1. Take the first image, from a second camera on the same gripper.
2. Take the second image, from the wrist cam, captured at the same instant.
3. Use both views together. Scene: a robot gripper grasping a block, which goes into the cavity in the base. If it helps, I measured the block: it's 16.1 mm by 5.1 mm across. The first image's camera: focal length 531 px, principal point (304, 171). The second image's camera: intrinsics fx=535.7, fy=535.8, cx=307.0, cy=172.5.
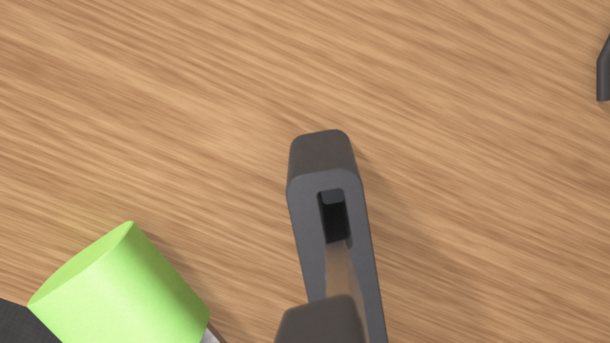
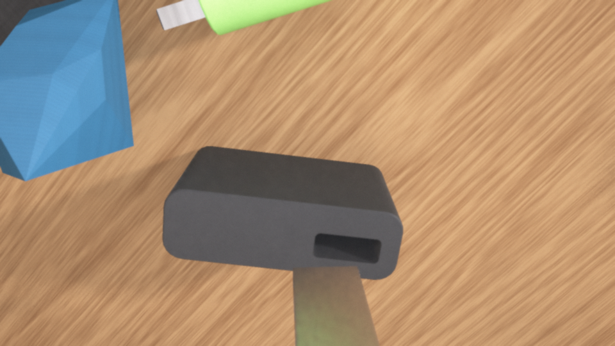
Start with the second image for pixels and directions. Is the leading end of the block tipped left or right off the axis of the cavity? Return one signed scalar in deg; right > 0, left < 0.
-3

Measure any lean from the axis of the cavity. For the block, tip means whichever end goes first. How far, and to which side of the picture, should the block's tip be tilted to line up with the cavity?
3° to the right

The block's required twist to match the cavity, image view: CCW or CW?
CW

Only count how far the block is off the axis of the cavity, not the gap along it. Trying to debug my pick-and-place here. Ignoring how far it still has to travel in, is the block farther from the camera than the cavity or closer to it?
Closer

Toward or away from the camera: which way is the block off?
Toward the camera

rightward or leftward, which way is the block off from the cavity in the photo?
leftward

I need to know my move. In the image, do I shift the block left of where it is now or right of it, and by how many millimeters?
Right of it, 6 mm
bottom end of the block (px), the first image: (343, 270)
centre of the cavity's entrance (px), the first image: (335, 220)
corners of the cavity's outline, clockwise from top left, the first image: (315, 192), (343, 187), (353, 248), (327, 252)
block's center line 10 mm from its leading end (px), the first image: (345, 290)
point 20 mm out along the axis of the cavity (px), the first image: (339, 255)
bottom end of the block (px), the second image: (325, 275)
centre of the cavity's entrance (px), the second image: (347, 248)
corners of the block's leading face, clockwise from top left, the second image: (292, 267), (357, 265), (357, 283), (292, 285)
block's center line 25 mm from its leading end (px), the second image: (334, 336)
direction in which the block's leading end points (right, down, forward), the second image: [-0.05, -0.32, 0.95]
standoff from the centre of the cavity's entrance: 16 mm
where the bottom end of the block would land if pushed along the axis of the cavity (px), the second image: (323, 246)
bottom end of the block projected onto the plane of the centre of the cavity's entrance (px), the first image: (339, 241)

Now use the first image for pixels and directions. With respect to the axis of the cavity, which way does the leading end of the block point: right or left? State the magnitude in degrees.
right, 1°
